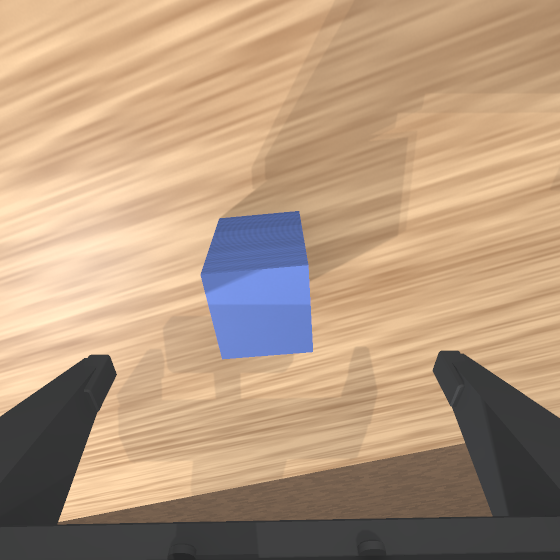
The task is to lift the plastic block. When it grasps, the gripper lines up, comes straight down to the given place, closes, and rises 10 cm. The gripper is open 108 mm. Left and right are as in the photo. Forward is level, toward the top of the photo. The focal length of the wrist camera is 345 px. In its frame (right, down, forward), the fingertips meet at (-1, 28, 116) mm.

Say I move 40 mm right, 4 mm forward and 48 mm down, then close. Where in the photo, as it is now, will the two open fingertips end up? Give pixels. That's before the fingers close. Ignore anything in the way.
(244, 277) and (484, 275)

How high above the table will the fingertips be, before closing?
20 mm

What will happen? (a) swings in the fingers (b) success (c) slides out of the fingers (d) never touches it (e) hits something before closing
e
